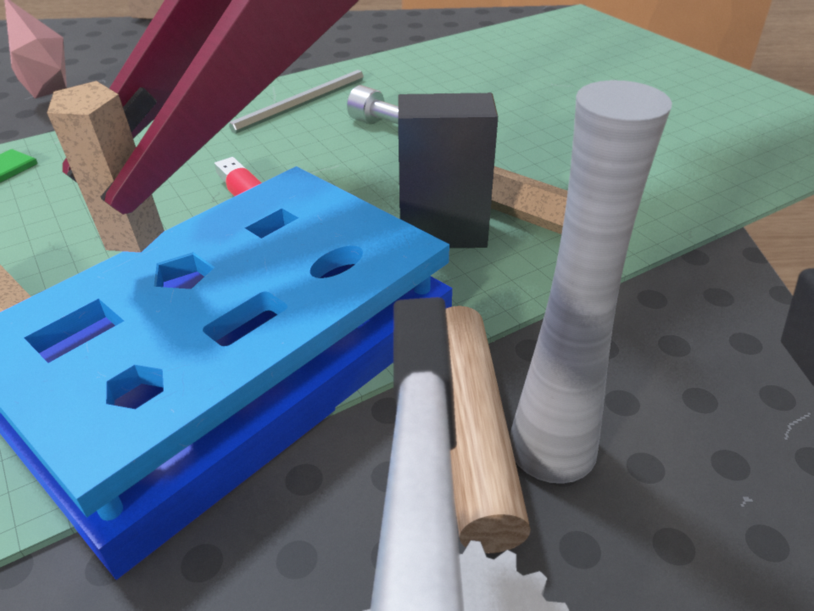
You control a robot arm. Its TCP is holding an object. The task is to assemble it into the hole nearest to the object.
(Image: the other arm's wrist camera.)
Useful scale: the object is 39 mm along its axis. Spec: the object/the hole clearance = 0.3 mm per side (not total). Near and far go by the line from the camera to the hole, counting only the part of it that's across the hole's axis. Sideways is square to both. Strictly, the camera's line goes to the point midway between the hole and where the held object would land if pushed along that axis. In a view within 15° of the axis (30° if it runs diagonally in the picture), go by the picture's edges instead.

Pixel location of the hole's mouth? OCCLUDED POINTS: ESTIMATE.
[182, 271]
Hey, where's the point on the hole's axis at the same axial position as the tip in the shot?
[171, 232]
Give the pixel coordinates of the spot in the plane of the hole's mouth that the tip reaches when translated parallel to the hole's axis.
[145, 274]
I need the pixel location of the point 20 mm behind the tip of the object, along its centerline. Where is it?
[108, 171]
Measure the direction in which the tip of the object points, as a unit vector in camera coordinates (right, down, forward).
[0.02, 0.70, 0.71]
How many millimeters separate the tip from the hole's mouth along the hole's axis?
13.0 mm
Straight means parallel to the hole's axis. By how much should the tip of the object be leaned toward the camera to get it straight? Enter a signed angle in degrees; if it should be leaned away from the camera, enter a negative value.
4°
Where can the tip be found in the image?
[133, 235]
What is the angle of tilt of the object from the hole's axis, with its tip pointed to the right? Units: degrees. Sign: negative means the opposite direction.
2
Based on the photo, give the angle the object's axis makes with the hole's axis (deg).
5
